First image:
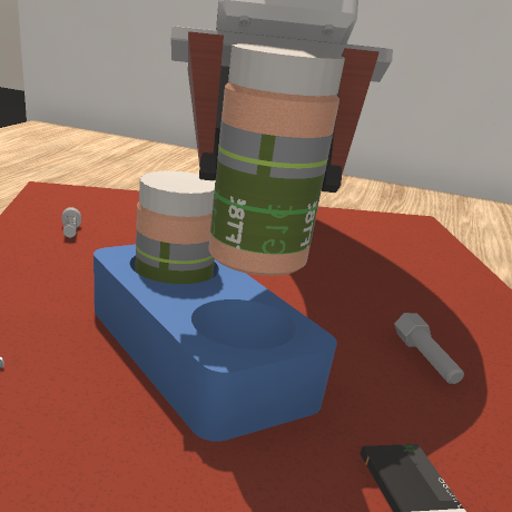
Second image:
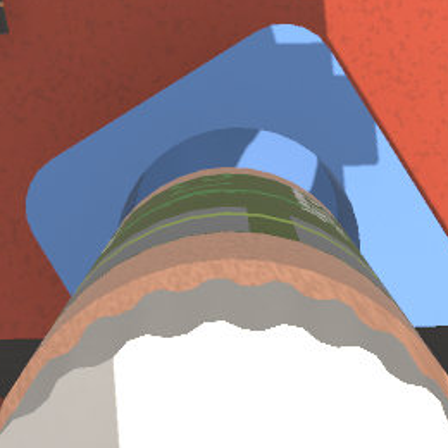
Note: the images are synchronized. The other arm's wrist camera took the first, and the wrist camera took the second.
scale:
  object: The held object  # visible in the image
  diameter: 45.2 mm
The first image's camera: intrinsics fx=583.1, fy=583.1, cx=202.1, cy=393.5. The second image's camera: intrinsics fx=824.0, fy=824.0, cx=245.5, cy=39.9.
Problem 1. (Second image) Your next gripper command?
It's lined up and straight, so push it straight in.
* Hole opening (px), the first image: [243, 322]
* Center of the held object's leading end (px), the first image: [257, 257]
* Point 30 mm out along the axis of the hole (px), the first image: [252, 264]
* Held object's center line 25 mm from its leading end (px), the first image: [265, 202]
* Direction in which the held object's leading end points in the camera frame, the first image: [-0.09, 0.82, 0.56]
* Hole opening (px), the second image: [238, 250]
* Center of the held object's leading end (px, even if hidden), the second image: [230, 298]
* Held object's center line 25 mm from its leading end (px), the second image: [231, 349]
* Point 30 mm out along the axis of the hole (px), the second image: [240, 289]
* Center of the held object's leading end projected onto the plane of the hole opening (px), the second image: [229, 254]
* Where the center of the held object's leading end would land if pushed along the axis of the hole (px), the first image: [247, 322]
